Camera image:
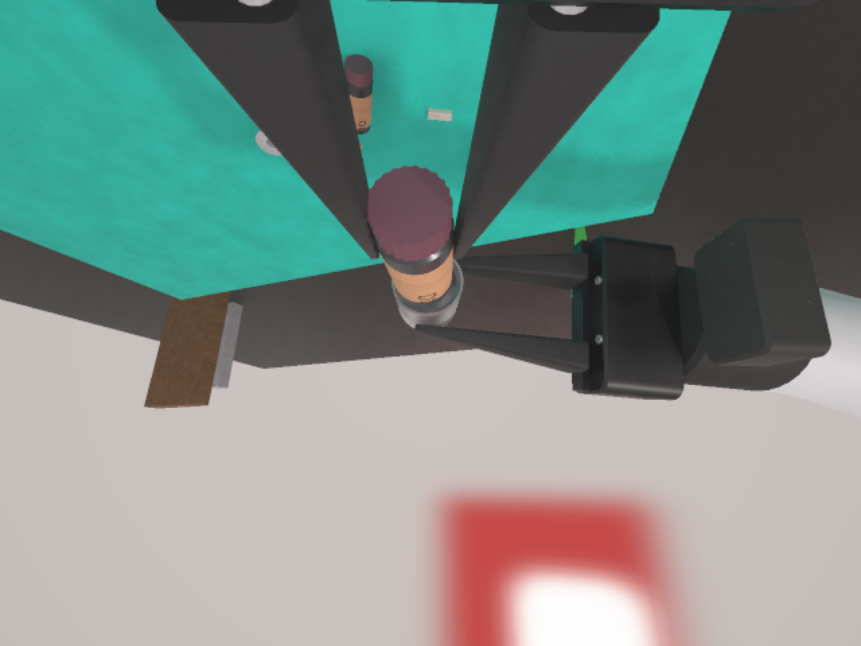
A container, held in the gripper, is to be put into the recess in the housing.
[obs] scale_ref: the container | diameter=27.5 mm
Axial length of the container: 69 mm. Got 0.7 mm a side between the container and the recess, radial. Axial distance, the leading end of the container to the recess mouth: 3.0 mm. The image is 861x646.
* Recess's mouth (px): (427,280)
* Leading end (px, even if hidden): (423,279)
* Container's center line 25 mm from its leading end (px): (419,260)
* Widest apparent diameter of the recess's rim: 59 px
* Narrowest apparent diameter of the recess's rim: 55 px
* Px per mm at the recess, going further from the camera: 1.9
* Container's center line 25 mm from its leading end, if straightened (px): (422,260)
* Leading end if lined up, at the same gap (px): (427,278)
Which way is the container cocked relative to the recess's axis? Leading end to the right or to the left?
Right
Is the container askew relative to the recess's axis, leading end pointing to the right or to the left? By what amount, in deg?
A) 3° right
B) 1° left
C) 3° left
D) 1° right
A
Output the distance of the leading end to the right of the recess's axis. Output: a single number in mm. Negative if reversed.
-2.0
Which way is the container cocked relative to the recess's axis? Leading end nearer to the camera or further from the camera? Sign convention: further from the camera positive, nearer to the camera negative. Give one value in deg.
0
